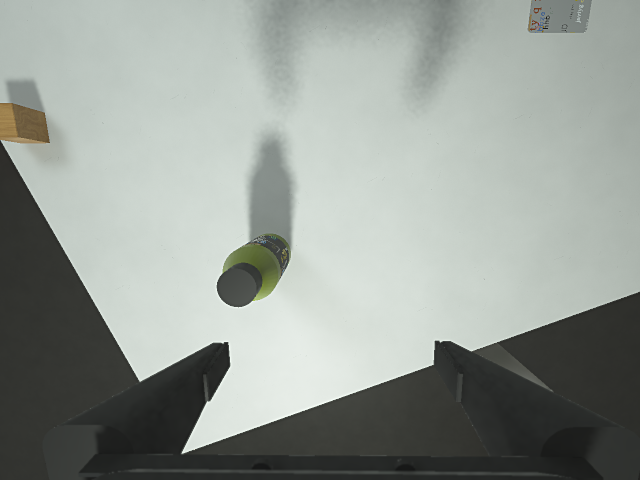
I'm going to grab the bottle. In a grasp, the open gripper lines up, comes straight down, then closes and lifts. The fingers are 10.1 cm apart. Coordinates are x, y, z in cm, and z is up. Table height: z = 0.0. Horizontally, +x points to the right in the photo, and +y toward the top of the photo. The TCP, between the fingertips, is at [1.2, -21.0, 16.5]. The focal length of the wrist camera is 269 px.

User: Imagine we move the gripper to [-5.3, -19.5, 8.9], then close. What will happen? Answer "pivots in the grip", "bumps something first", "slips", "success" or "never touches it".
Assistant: success
